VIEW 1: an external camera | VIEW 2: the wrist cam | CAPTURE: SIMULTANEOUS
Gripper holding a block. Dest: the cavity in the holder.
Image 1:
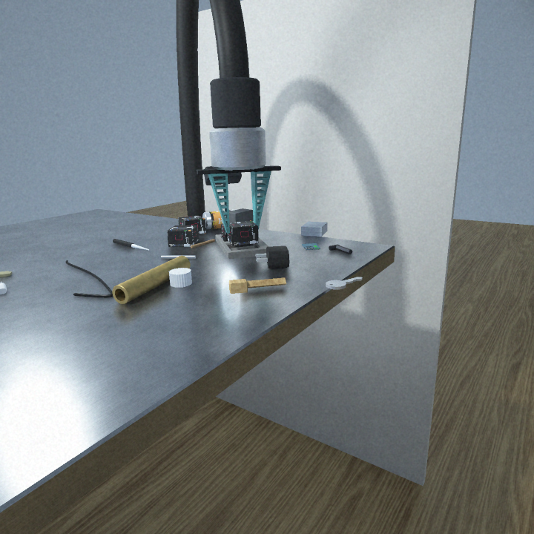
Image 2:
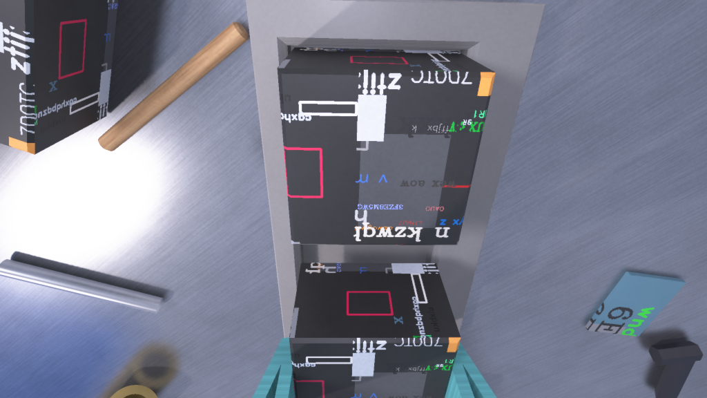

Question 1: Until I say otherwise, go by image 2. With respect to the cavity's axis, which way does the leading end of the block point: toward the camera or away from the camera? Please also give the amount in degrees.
0.0 deg
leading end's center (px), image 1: [242, 241]
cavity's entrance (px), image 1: [243, 245]
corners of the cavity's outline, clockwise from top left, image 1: [227, 243], [253, 241], [259, 247], [232, 250]
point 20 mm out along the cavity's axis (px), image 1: [242, 233]
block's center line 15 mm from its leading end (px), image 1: [242, 232]
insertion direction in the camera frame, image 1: [0.03, 0.95, 0.30]
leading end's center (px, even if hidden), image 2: [366, 308]
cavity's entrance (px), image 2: [364, 297]
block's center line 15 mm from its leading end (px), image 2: [368, 346]
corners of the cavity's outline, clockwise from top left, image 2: [299, 248], [434, 249], [419, 338], [305, 338]
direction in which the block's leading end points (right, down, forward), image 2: [-0.02, -0.51, 0.86]
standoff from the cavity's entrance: 5.8 mm
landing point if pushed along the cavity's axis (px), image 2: [365, 295]
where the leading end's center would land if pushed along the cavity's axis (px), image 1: [242, 245]
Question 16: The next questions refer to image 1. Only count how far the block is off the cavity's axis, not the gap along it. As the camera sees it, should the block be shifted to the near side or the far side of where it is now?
the near side
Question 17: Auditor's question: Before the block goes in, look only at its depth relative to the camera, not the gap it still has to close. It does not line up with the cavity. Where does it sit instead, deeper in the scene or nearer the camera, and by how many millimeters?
Deeper in the scene, 0.9 mm
